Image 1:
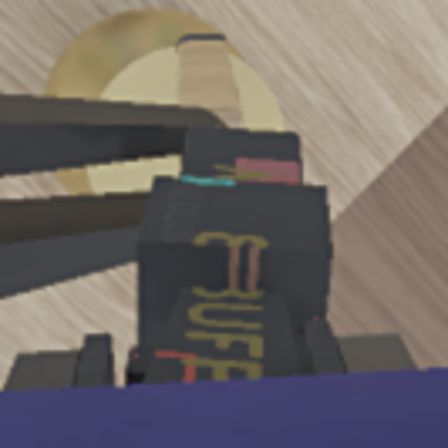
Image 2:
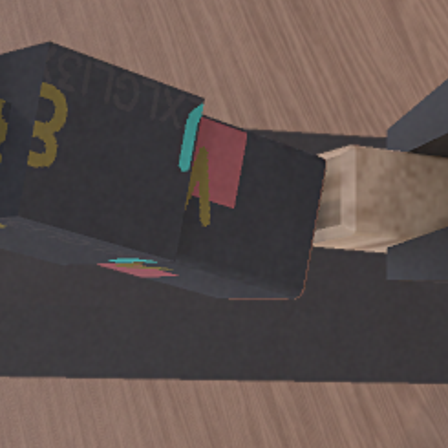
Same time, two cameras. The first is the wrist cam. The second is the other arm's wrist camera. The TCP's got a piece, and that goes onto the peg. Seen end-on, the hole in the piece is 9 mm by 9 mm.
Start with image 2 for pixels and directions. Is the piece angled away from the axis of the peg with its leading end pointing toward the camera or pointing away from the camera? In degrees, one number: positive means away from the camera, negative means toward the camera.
3
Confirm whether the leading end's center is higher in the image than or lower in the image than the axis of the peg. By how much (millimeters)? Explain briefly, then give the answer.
Leading end at (270, 231), peg at (319, 195)
Gap along the axis ≈ 3.5 mm
Pushed straight on, it lands at (301, 233)
Its miss has a component of 40.2 px down in the image
Scale that way ≈ 10.8 px/mm
Offset = 40.2 / 10.8 = 3.7 mm
Final answer: 3.7 mm lower
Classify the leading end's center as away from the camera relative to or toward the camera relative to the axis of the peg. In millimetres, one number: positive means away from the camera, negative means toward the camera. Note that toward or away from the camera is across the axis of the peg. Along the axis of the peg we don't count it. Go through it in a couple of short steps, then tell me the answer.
Image 2: leading end at (270, 231), peg at (319, 195)
Image 1: leading end at (242, 180), peg at (218, 200)
Let g be the gap along the axis, d the offset away from image 2's camera, and s the offset downward in image 2
s ≈ 3.7 mm
In image 2 it looks 4.0 mm out along the axis: 0.79 g + 0.61 d - 0.01 s = 4.0
In image 1 it looks 2.9 mm across the axis (right is positive): 0.96 d + 0.27 s = 2.9
Solving: g = 3.6 mm, d = 2.0 mm
Final answer: 2.0
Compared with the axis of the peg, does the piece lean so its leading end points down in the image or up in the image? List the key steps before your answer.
Leading end at (270, 231)
20 mm back along its center line: (97, 176)
If it were straight, that would be at (85, 213)
The difference has a component of 38.1 px up in the image
At about 11.68 px/mm, that's 38.1 / 11.68 = 3.3 mm
Its rear end leans asin(3.3 / 20) = 9° that way, so its leading end points down in the image
Final answer: down
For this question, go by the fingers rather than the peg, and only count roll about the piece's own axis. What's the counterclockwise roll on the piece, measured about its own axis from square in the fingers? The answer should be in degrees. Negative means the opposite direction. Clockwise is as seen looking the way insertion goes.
-5
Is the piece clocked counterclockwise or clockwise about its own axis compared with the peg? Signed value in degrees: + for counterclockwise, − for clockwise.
-5
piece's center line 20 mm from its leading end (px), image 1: (236, 255)
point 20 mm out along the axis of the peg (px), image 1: (224, 249)
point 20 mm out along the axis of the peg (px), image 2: (136, 175)
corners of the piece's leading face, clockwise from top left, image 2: (239, 167), (330, 157), (304, 299), (215, 299)
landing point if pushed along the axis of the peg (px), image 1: (240, 173)
